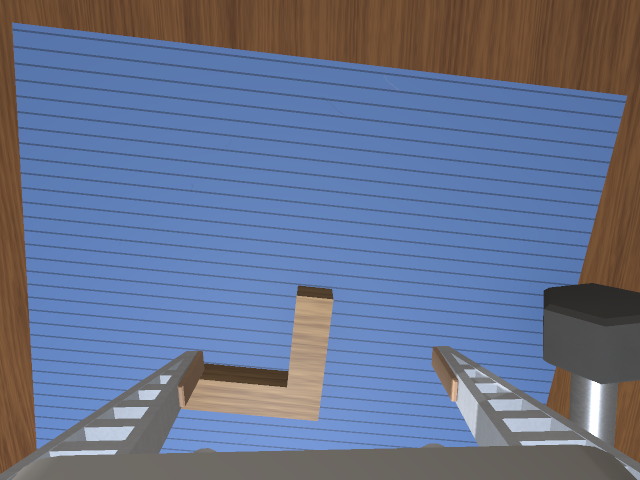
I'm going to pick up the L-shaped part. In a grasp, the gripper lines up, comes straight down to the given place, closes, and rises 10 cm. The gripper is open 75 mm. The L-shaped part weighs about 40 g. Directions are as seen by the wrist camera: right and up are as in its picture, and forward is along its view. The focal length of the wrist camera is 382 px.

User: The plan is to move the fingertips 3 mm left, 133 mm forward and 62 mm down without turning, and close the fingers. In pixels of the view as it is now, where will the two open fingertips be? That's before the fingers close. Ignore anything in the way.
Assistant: (259, 390) and (370, 387)

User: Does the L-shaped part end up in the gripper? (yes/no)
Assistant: no

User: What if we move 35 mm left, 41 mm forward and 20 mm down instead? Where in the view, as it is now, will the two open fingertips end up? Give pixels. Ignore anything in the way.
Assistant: (151, 375) and (324, 372)

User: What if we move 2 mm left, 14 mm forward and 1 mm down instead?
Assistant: (210, 350) and (415, 346)
